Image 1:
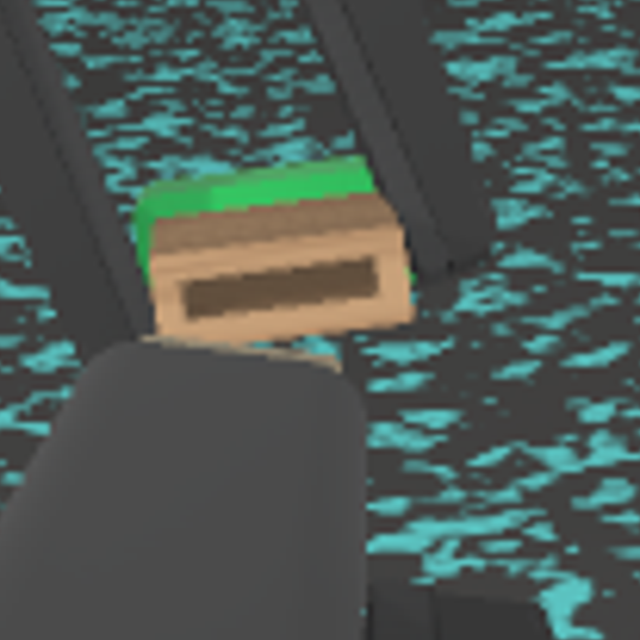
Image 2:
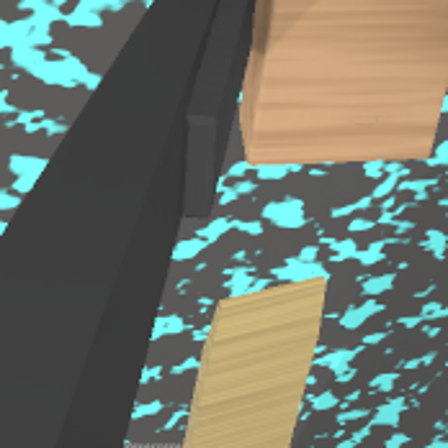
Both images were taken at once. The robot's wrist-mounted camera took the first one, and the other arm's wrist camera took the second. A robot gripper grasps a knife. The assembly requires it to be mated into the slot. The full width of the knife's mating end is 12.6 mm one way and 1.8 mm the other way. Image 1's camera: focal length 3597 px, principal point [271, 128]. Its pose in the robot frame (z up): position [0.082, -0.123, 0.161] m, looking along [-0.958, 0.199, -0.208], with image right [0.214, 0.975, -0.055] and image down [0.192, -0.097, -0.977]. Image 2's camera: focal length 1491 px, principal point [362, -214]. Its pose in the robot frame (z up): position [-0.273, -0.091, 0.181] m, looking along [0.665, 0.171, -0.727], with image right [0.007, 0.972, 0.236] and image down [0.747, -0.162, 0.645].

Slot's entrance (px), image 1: [281, 289]
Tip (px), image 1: [241, 351]
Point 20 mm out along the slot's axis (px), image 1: [288, 335]
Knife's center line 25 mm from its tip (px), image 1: [224, 413]
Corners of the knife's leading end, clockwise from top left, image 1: [149, 334], [334, 355], [333, 369], [147, 348]
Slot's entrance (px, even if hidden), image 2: [334, 134]
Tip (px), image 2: [273, 291]
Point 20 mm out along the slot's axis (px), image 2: [306, 271]
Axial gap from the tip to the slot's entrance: 23.1 mm
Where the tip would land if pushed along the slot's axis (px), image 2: [302, 134]
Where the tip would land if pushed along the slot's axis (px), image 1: [237, 297]

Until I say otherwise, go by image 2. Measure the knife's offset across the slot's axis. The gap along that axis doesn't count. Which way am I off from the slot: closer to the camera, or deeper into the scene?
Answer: Closer to the camera.

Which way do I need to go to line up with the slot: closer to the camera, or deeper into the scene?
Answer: Deeper into the scene.

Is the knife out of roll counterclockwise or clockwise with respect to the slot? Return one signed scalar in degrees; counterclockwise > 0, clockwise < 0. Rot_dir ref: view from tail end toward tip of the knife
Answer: -13.5

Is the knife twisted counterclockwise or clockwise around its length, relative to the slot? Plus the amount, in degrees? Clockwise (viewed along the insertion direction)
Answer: 13.5° clockwise

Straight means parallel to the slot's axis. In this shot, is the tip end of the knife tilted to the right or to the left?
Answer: It's tilted to the right.

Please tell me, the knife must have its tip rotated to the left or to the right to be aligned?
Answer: To the left.

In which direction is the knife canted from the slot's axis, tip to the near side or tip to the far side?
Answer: Far side

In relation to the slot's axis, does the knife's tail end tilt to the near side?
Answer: Yes
